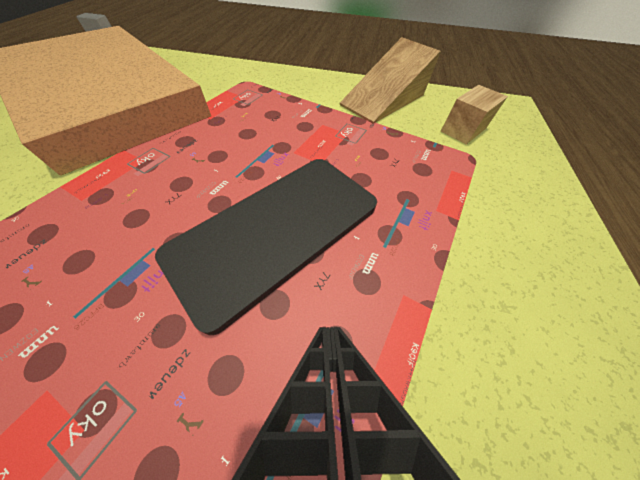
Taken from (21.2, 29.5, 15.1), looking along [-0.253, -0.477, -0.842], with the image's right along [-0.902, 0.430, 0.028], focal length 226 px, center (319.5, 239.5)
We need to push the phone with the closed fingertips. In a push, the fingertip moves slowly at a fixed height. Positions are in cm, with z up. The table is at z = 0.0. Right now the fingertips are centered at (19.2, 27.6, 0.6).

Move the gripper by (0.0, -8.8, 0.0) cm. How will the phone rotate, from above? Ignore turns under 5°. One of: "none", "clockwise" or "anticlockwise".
none
